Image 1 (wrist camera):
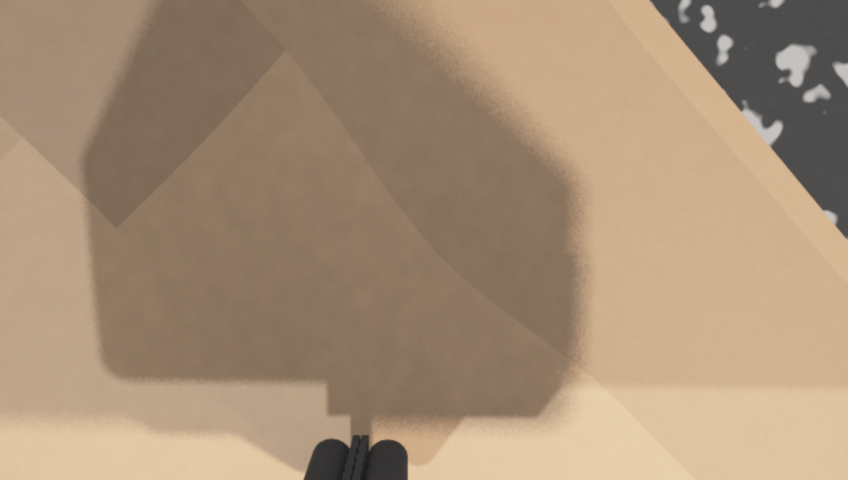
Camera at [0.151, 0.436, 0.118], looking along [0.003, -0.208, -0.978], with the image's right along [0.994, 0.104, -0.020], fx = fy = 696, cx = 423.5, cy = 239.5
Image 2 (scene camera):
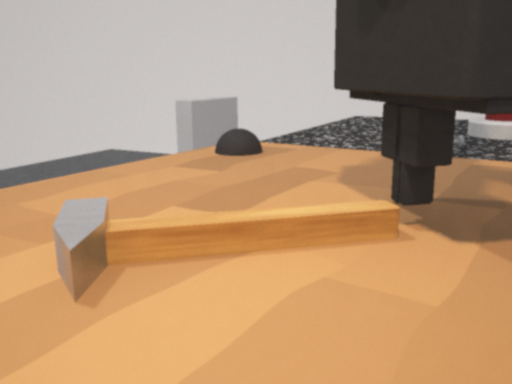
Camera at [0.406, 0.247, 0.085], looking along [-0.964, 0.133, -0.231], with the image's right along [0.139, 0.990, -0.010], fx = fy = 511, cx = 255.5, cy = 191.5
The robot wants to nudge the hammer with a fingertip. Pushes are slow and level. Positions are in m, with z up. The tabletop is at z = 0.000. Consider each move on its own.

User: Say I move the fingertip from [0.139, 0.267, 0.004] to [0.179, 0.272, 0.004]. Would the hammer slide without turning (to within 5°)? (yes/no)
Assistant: no

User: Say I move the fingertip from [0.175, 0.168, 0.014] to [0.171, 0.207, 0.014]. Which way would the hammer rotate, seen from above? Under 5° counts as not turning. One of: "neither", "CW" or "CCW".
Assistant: neither

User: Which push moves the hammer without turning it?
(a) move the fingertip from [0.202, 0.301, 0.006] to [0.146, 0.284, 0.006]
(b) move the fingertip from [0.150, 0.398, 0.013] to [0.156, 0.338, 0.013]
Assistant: (b)
